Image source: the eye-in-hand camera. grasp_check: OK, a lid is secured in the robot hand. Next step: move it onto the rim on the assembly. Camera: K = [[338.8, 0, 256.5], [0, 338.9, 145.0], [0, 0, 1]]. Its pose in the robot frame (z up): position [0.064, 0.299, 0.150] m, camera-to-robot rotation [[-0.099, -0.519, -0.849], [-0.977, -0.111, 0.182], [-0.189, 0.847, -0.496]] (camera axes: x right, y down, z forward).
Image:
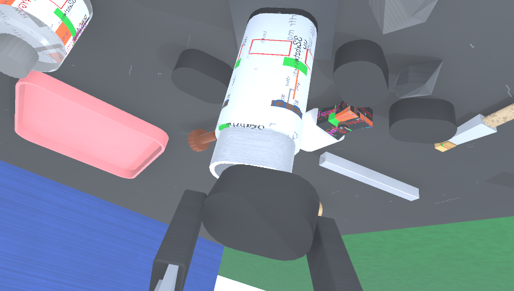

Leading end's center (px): (267, 196)
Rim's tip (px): (249, 176)
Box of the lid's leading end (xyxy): [218, 164, 319, 226]
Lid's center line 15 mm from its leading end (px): (255, 225)
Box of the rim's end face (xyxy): [209, 161, 290, 189]
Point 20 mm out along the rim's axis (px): (238, 223)
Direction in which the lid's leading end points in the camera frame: [0.29, -0.52, 0.80]
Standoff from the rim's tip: 10 mm
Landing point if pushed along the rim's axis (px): (271, 172)

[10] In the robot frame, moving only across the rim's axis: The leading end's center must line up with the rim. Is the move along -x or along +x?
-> -x

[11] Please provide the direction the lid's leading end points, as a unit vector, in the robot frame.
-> [-0.44, -0.08, -0.90]

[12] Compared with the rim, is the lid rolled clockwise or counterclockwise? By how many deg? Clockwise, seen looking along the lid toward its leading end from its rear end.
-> 0°

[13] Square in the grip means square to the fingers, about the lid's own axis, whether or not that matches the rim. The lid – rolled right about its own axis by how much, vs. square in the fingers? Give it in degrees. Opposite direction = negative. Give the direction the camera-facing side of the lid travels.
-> -12

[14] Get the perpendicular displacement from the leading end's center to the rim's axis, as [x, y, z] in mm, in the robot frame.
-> [-6.2, 9.7, 0.0]

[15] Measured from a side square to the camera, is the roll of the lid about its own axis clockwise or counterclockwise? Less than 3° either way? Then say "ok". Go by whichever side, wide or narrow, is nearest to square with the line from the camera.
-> Counterclockwise

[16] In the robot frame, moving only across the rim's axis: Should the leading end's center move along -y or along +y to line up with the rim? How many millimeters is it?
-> +y, 10 mm

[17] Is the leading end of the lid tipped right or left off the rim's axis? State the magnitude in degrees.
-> Right, 9°

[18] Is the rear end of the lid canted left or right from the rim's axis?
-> Left

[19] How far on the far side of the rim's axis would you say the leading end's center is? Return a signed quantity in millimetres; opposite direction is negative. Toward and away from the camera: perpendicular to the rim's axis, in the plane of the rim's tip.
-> -8

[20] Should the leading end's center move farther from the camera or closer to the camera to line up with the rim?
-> Farther

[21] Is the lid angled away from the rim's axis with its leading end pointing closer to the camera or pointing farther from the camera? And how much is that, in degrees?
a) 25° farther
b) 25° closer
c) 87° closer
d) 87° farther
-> a

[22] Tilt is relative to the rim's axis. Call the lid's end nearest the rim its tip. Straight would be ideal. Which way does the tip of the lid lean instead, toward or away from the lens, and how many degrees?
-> Away from the lens, 25°
